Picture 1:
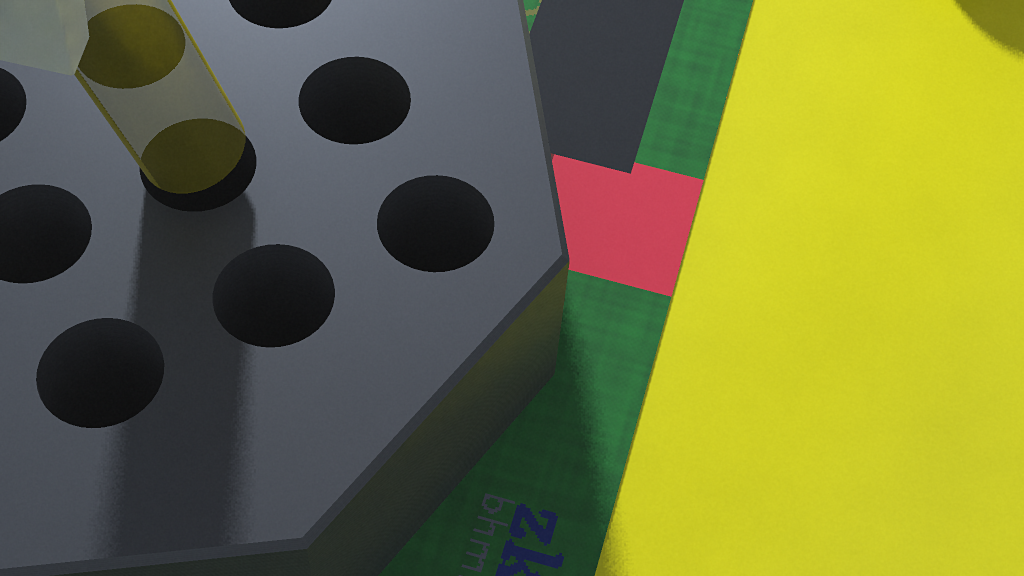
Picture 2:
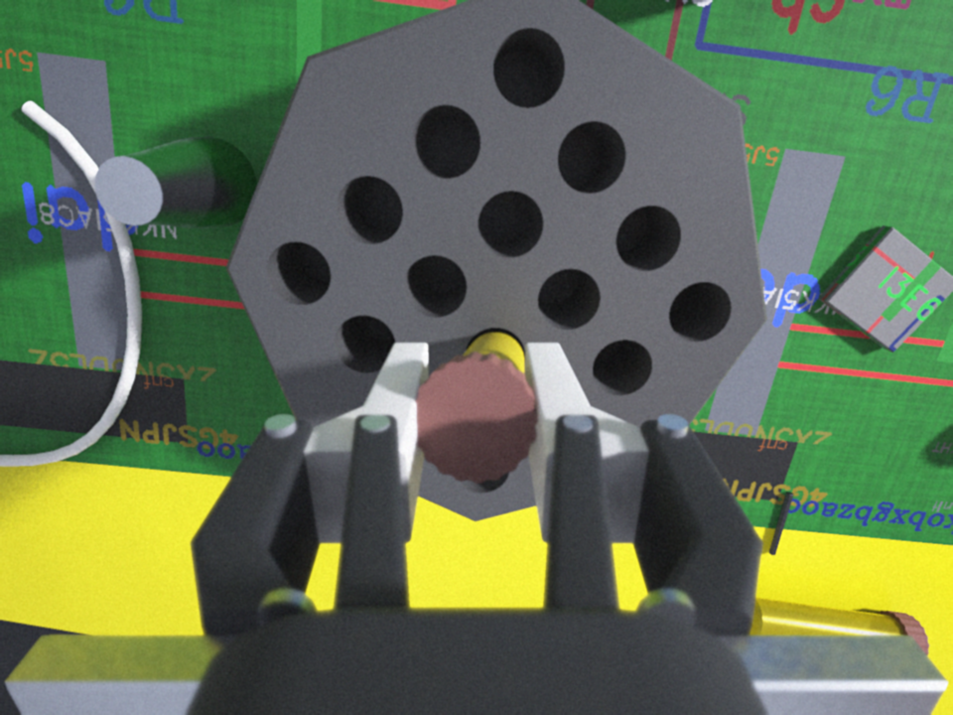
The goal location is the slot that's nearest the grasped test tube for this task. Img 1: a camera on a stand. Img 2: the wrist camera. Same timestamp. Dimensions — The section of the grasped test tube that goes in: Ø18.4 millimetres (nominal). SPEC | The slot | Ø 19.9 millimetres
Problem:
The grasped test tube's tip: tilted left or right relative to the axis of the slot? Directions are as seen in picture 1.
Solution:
right
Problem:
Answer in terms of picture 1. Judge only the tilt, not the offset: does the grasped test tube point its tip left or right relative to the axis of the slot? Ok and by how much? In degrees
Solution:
13 degrees right
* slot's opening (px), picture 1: [198, 164]
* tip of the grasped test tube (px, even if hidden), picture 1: [195, 150]
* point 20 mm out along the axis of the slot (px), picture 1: [182, 89]
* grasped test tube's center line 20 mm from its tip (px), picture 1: [150, 80]
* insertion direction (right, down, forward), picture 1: [-0.04, 0.53, 0.85]
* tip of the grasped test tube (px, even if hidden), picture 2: [495, 360]
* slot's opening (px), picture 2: [495, 356]
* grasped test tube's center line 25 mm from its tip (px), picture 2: [490, 373]
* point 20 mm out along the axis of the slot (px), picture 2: [497, 379]
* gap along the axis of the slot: 4.0 mm
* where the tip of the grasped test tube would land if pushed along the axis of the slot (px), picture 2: [494, 356]
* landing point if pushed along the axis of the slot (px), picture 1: [198, 164]
